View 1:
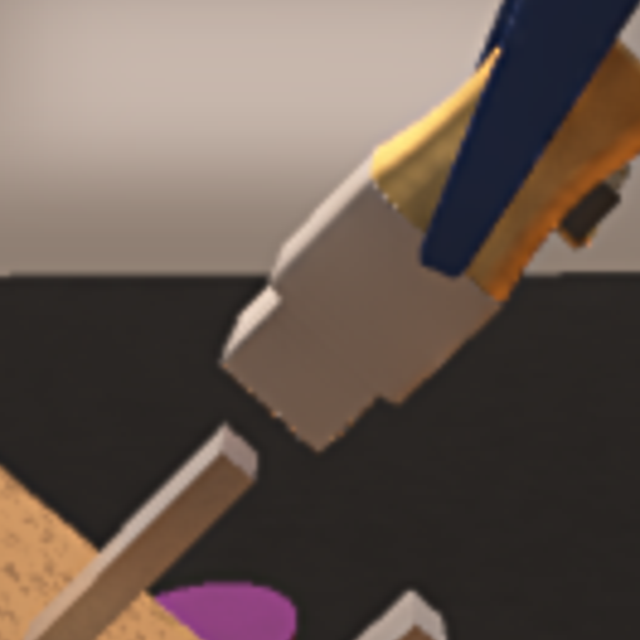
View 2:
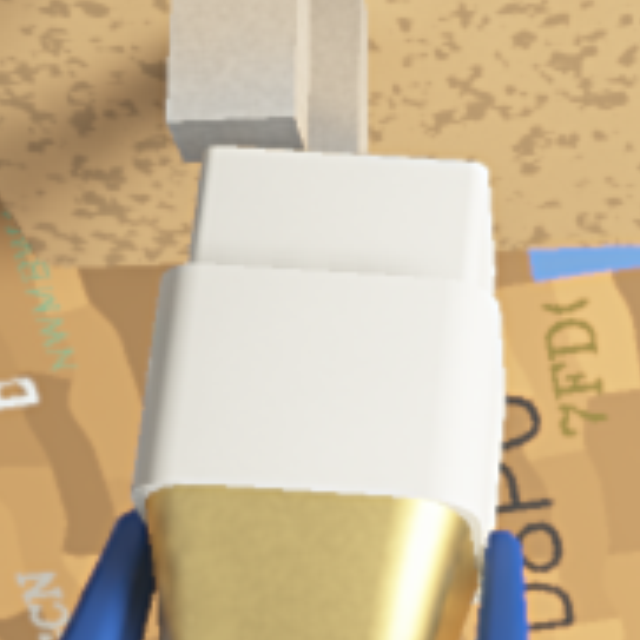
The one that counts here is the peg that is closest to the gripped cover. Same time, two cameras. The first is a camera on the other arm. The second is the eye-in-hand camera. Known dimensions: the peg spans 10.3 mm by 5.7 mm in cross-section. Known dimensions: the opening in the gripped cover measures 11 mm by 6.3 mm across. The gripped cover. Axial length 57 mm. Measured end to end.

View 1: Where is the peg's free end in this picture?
[239, 452]

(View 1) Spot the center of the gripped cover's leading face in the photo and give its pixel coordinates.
[278, 383]

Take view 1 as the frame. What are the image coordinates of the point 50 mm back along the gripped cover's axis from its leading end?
[570, 92]

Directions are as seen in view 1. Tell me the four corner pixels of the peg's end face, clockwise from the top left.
[224, 424], [257, 453], [254, 480], [220, 450]

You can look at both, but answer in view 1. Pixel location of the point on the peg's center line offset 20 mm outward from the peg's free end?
[351, 338]

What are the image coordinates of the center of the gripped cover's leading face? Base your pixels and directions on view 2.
[356, 212]

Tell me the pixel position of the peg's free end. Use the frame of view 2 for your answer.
[238, 139]

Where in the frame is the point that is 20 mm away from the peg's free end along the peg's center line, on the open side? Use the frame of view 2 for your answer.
[231, 362]

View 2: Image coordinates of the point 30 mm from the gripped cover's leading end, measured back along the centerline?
[317, 565]

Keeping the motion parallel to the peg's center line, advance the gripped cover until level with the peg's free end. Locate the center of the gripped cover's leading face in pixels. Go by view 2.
[356, 129]

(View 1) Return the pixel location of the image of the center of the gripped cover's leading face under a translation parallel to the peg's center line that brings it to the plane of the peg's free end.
[237, 424]

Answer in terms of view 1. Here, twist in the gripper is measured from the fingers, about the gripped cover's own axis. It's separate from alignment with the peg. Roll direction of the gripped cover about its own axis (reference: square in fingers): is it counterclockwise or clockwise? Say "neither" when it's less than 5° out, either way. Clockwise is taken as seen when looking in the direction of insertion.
neither

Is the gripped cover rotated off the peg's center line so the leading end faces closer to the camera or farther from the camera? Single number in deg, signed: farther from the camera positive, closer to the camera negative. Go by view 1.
5

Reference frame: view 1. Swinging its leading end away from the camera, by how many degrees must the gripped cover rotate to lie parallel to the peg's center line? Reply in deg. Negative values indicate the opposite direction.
-5

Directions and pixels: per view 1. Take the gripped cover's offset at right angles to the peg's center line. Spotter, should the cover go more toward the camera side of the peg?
Yes

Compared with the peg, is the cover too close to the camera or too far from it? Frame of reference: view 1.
Too far
